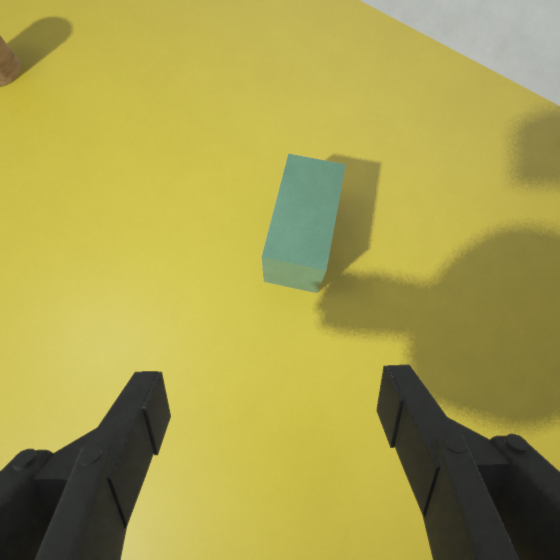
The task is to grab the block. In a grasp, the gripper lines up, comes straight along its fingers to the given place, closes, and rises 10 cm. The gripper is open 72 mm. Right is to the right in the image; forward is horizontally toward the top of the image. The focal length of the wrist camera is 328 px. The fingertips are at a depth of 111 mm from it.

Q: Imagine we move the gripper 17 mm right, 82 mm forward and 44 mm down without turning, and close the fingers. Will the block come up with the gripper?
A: Yes.

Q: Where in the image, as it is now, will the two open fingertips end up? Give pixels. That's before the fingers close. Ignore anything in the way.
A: [239, 237] and [369, 235]

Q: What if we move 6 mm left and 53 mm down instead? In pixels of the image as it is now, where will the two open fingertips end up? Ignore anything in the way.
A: [187, 394] and [333, 390]

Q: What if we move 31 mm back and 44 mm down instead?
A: [189, 470] and [356, 465]

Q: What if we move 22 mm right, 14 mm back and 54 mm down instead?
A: [243, 427] and [392, 422]

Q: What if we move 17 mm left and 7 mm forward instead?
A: [119, 371] and [328, 366]

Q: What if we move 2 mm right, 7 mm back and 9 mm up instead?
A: [163, 417] and [397, 410]

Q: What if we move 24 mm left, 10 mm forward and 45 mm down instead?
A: [147, 371] and [298, 368]

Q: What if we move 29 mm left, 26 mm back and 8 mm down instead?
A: [76, 477] and [293, 470]
